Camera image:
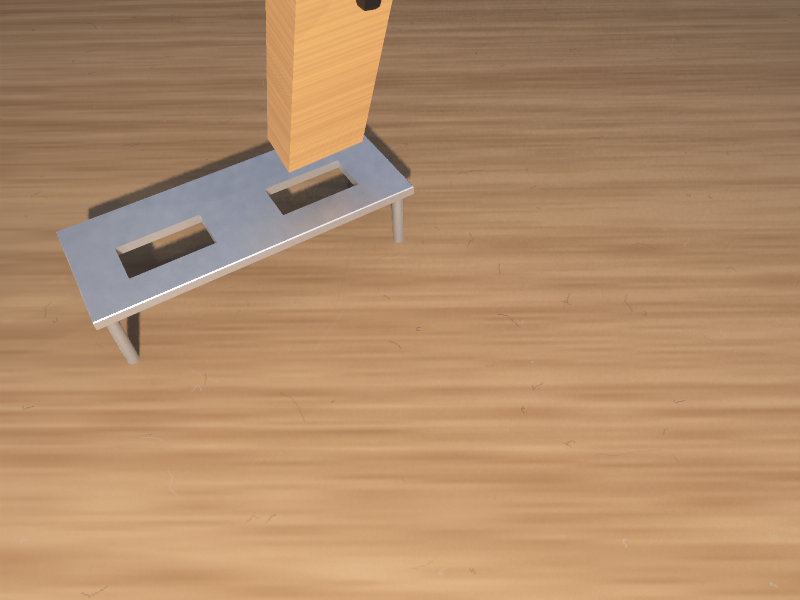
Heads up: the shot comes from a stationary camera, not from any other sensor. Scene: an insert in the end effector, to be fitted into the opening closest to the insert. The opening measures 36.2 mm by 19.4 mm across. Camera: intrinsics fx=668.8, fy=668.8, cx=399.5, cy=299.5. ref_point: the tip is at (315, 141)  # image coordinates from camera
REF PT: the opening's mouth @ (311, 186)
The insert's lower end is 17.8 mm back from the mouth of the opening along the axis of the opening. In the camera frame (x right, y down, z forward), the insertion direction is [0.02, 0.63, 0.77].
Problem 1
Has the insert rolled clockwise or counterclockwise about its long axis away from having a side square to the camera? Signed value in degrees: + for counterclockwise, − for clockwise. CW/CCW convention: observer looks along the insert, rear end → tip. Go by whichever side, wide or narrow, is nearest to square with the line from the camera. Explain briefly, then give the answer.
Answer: Across its tip, its midline runs from (280, 155) to (348, 127)
Square to the camera, that would run from (276, 136) to (353, 146)
So it's rolled about 34° counterclockwise
=> 34
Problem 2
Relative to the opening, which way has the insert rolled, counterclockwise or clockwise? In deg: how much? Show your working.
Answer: Across its tip, its midline runs from (280, 155) to (348, 127)
Matched to the opening, that would run from (280, 154) to (349, 128)
So it's rolled about 2° counterclockwise
=> 2° counterclockwise
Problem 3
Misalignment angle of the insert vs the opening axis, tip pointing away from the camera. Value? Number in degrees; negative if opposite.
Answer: 20
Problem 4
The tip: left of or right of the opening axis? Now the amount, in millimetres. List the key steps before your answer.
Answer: Tip at (315, 141), opening at (311, 186)
Gap along the axis ≈ 17.8 mm
Pushed straight in, it lands at (320, 174)
Its miss has a component of 10.5 px right
Scale that way ≈ 2.28 px/mm
Offset = 10.5 / 2.28 = 4.6 mm
=> 4.6 mm right
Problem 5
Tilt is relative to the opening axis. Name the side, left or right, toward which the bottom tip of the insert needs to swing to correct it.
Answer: right
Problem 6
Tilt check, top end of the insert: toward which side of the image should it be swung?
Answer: Left
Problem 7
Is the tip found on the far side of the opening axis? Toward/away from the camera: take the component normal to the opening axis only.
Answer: yes
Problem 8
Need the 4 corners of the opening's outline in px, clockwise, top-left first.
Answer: (264, 189), (337, 160), (358, 184), (283, 215)
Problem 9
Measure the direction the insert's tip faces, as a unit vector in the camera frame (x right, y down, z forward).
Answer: [-0.17, 0.36, 0.92]
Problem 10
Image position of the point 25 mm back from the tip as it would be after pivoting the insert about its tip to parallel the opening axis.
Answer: (307, 89)
